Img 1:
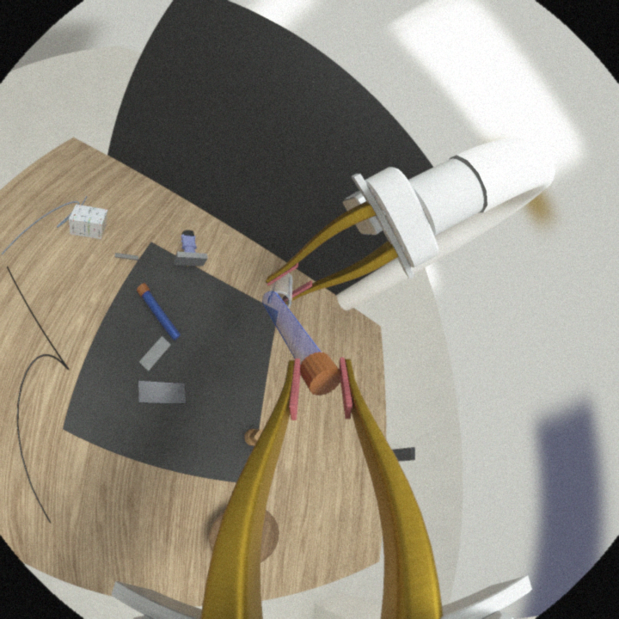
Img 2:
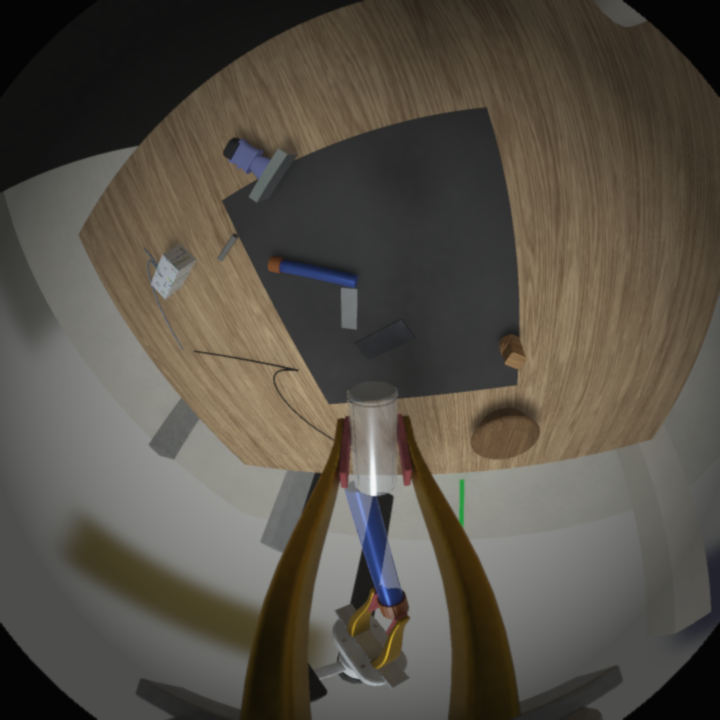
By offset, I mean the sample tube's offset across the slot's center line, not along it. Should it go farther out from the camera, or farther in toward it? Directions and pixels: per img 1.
Farther out from the camera, 3.8 mm.
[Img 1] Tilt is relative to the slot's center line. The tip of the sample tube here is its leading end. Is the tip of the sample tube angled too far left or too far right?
Too far left
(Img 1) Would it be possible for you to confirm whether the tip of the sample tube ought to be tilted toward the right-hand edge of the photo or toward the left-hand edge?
It ought to be tilted toward the right-hand edge.
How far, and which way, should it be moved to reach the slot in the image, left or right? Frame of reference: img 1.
8.3 mm right
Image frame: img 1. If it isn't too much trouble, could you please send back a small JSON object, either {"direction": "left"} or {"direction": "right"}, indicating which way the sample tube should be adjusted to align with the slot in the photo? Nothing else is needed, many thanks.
{"direction": "right"}
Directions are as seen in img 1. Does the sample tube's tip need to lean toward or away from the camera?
It needs to lean toward the camera.
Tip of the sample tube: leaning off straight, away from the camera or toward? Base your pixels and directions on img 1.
Away
